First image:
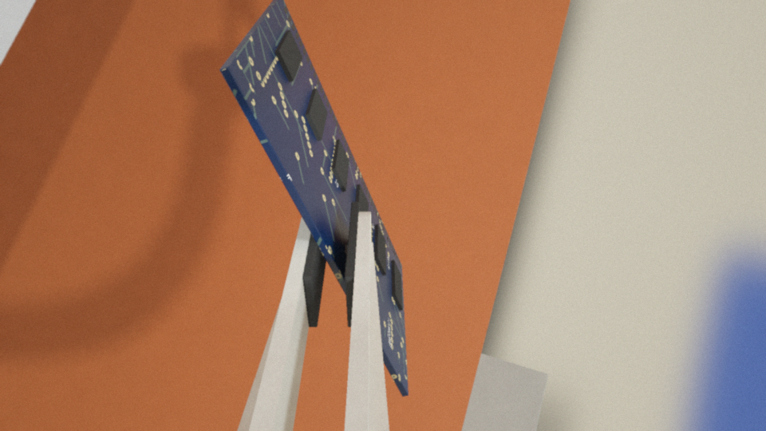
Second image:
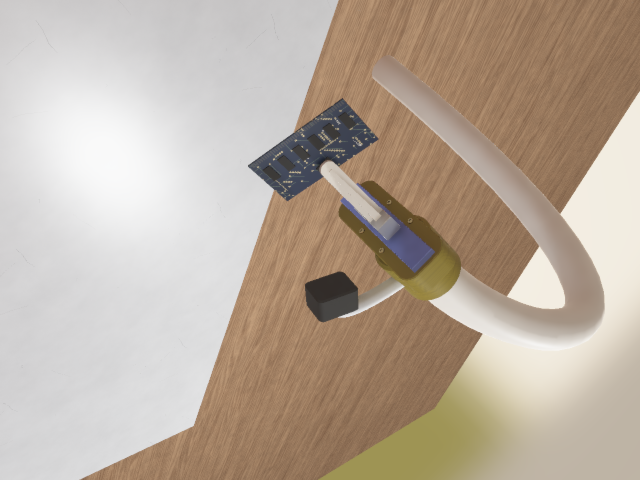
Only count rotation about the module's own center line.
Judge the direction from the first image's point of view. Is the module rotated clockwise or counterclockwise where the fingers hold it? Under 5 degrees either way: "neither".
counterclockwise

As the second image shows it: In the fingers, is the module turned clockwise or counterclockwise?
clockwise
